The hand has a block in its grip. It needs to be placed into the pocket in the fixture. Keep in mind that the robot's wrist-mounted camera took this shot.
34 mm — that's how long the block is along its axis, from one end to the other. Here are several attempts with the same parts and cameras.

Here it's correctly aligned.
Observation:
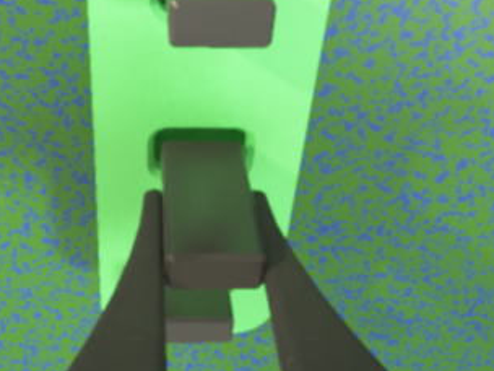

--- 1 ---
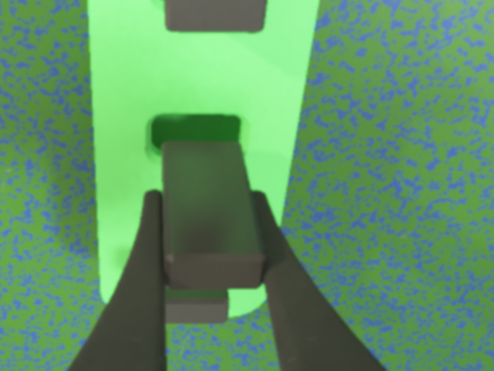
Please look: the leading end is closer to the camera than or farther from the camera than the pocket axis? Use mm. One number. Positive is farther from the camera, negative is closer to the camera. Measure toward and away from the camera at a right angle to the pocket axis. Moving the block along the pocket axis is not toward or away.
0

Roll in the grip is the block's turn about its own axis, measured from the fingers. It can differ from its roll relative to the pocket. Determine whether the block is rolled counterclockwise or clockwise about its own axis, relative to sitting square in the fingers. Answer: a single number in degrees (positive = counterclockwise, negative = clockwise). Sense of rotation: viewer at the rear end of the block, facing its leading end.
0

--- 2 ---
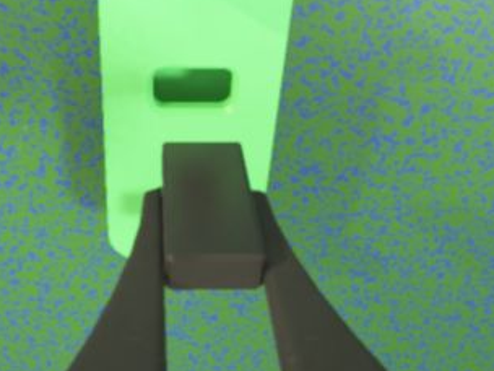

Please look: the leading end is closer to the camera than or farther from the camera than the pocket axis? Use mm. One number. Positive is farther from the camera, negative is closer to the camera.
0

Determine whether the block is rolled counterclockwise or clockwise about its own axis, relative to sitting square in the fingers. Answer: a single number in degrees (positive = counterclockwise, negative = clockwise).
0

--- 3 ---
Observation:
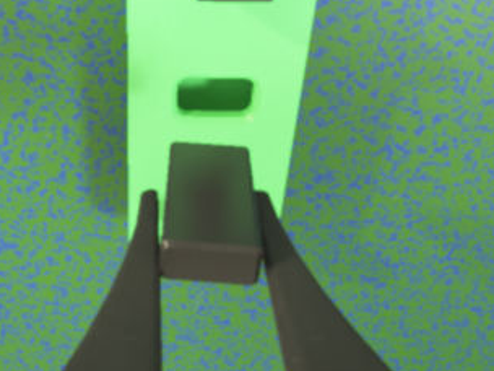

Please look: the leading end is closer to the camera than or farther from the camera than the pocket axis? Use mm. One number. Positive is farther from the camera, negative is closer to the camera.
-4

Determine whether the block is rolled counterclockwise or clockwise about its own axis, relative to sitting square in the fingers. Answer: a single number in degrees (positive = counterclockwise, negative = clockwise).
-1

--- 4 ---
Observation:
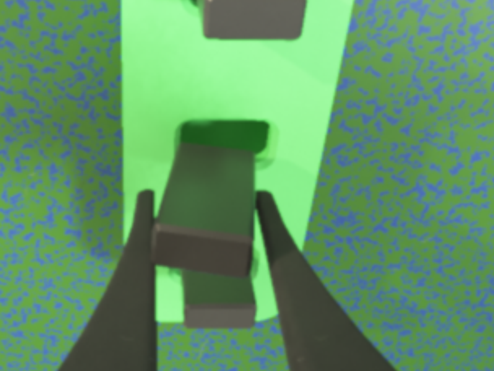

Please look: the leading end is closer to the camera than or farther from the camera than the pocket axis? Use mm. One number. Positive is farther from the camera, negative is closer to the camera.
1

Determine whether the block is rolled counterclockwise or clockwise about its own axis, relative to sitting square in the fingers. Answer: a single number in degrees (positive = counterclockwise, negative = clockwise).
-2

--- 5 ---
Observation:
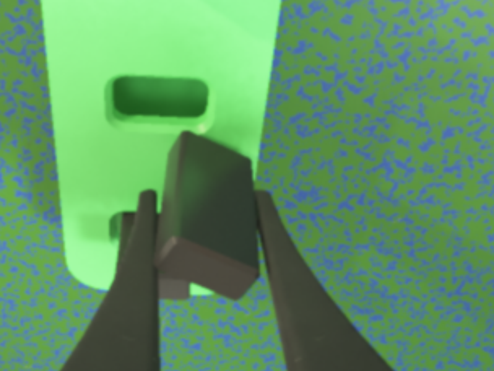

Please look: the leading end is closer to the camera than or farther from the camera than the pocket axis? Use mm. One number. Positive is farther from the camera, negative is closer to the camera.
12

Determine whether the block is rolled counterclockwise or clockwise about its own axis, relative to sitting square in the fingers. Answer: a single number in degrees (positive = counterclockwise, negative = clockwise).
-24

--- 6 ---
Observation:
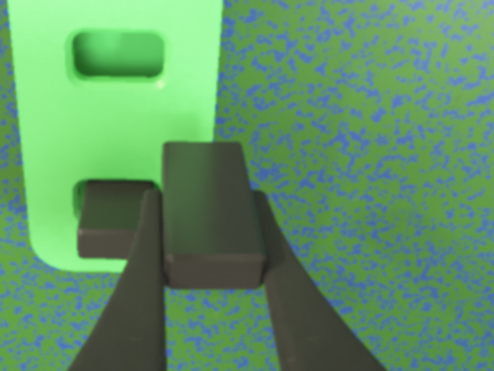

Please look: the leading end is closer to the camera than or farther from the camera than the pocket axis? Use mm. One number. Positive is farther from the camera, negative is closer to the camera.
18

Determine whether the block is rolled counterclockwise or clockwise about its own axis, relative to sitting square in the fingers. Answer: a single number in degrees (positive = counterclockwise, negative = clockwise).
0

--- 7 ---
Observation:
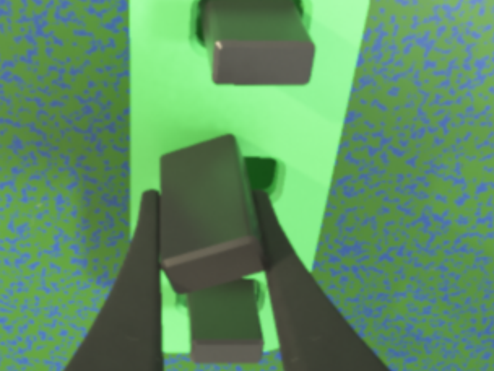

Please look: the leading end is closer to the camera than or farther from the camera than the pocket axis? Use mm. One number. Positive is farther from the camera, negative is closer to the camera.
-9

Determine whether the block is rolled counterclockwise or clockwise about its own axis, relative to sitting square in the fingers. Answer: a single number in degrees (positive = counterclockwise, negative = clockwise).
22
